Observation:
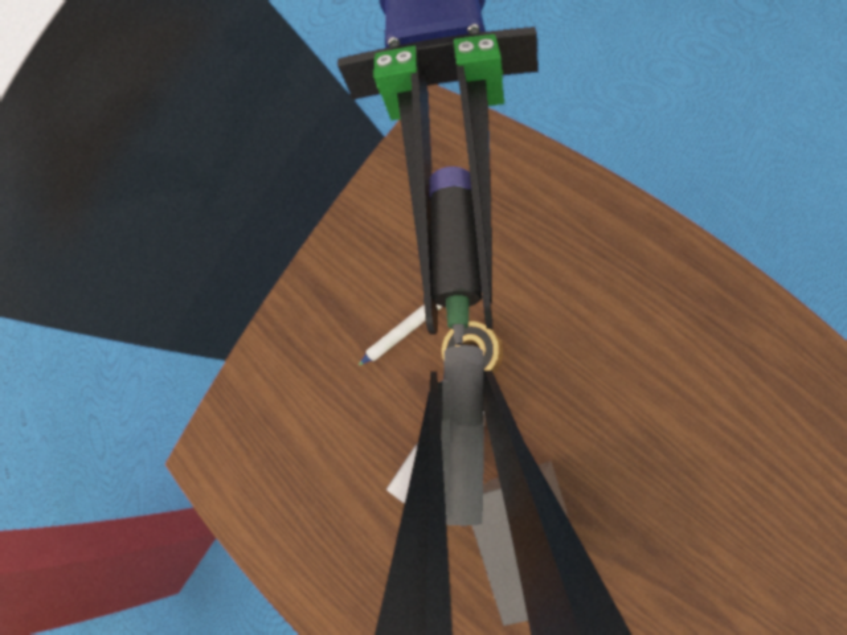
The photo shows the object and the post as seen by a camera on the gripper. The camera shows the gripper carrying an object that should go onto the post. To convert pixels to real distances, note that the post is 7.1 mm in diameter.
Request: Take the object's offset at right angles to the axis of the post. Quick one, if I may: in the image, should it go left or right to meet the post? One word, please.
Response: left

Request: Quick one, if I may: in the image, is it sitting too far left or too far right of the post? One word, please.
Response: right

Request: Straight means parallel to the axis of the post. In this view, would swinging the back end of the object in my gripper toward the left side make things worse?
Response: Yes
